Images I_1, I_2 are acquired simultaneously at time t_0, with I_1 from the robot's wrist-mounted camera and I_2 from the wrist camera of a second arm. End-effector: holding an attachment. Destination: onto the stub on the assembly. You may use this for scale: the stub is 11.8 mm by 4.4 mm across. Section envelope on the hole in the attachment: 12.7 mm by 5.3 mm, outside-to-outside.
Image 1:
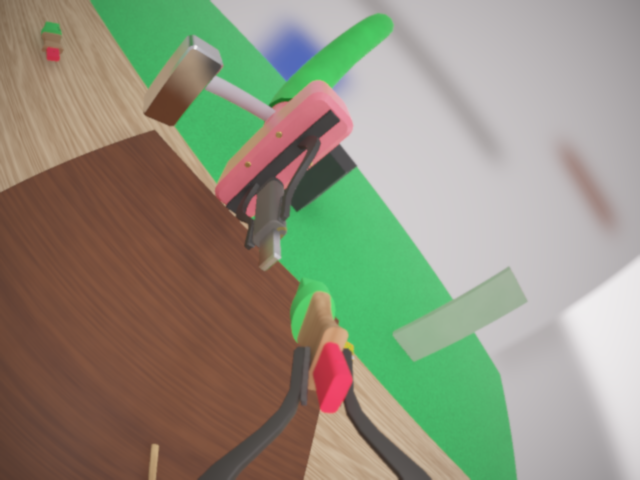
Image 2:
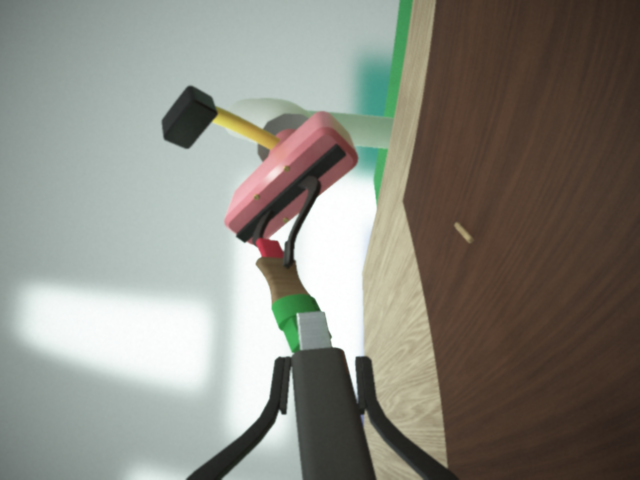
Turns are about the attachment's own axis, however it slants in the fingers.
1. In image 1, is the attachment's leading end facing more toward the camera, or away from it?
Away

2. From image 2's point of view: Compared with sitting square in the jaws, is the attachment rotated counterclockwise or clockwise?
Counterclockwise

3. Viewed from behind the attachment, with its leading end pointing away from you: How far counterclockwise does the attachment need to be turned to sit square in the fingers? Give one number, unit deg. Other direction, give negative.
18

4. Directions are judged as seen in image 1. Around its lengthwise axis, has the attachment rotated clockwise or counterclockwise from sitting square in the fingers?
Clockwise
